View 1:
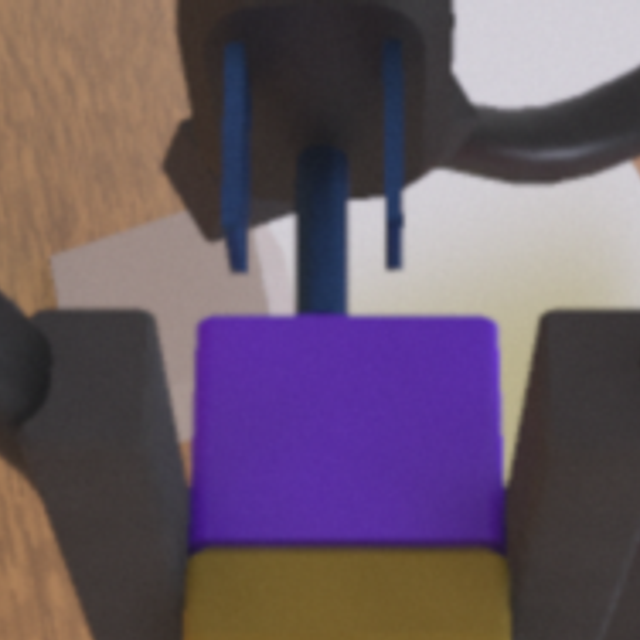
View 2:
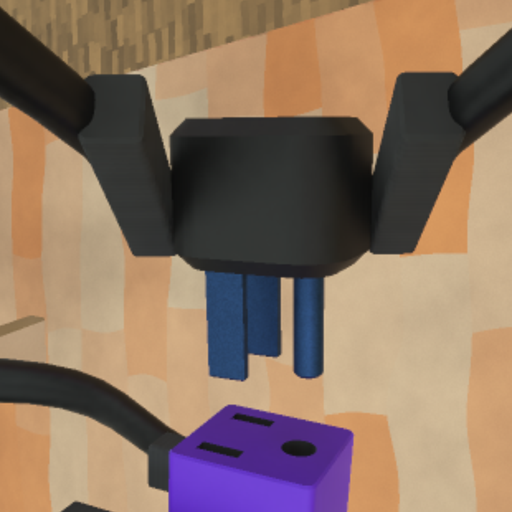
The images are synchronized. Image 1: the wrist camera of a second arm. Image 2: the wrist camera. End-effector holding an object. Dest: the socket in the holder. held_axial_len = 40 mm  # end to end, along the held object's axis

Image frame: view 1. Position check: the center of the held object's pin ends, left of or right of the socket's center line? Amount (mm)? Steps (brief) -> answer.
Tip at [317, 290], socket at [347, 409]
Gap along the axis ≈ 11.5 mm
Pushed straight in, it lands at [317, 410]
Its miss has a component of 30.2 px left
Scale that way ≈ 12.45 px/mm
Offset = 30.2 / 12.45 = 2.4 mm
Answer: 2.4 mm left
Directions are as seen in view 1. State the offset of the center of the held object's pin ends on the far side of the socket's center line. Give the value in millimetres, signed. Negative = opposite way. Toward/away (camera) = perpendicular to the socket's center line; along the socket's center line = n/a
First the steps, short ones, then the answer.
View 1: tip at [317, 290], socket at [347, 409]
View 2: tip at [274, 370], socket at [265, 440]
Let g be the gap along the axis, d the offset away from view 1's camera, and s the offset to the right in view 1
s ≈ -2.4 mm
In view 1 it looks 9.5 mm out along the axis: 0.83 g - 0.56 d - 0.01 s = 9.5
In view 2 it looks 1.0 mm across the axis (right is positive): 0.93 d - 0.36 s = 1.0
Solving: g = 11.5 mm, d = 0.1 mm
Answer: +0.1
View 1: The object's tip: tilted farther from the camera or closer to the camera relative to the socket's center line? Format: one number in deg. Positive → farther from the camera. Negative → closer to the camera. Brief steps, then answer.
Tip at [317, 290]
20 mm back along its center line: [319, 87]
If it were straight, that would be at [319, 98]
The difference has a component of 11.9 px closer to the camera
At about 9.05 px/mm, that's 11.9 / 9.05 = 1.3 mm
Its tail end leans asin(1.3 / 20) = 4° that way, so its tip points farther from the camera
Answer: +4
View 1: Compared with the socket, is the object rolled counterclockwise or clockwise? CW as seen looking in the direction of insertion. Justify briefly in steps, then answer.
Across its tip, its midline runs from [232, 292] to [403, 288]
Matched to the socket, that would run from [232, 290] to [403, 290]
So it's rolled about 2° clockwise
Answer: Clockwise
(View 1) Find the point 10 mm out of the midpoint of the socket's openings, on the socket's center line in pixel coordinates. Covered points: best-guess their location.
[347, 305]
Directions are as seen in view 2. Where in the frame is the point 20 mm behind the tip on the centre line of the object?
[273, 248]
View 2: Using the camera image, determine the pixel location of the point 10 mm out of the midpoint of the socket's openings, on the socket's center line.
[268, 383]
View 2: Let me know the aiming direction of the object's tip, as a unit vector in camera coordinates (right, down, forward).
[0.01, 0.97, 0.25]
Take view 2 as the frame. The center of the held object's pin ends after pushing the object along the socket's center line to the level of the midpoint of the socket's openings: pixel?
[271, 434]
